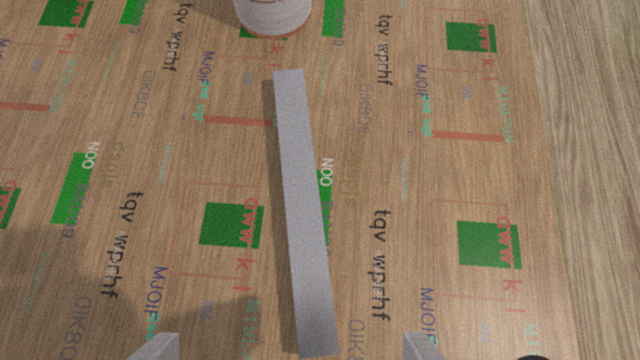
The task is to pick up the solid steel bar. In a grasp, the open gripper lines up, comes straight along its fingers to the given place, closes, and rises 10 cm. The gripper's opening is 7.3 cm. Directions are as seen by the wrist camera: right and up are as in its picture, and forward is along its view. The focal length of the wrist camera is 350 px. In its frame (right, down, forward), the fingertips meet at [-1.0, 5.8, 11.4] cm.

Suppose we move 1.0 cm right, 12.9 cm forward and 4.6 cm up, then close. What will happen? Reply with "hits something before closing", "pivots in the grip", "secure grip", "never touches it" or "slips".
secure grip

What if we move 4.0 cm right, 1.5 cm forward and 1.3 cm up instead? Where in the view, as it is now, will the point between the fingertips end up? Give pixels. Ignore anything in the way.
[402, 302]

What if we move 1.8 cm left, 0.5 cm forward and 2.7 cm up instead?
[239, 271]

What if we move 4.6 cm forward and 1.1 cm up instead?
[299, 282]

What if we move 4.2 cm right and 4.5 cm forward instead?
[391, 307]
